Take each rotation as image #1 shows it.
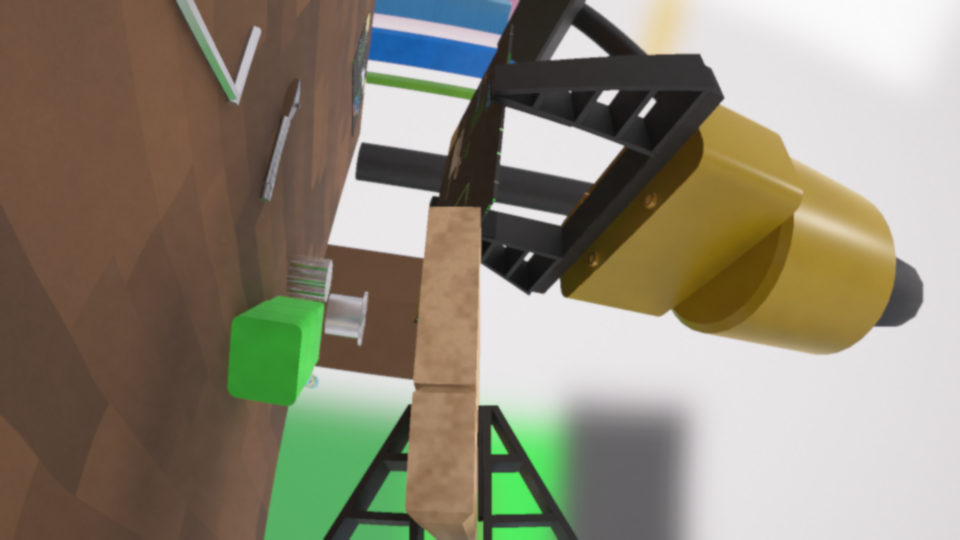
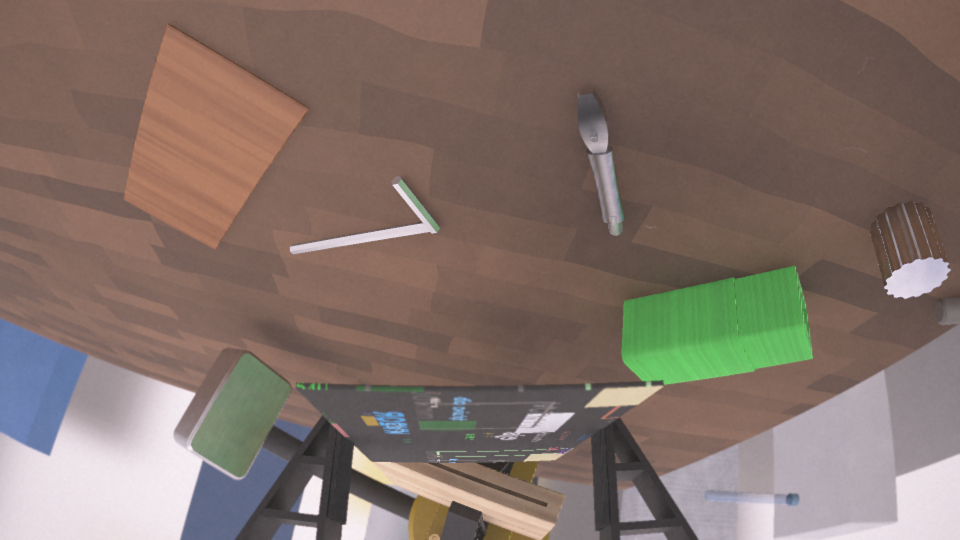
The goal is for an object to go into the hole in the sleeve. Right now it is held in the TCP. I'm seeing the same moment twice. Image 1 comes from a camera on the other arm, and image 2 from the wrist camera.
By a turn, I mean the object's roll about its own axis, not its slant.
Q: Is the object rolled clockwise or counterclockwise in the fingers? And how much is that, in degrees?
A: Clockwise, 2.5°
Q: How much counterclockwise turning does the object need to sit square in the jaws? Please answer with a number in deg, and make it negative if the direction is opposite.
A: 2.5
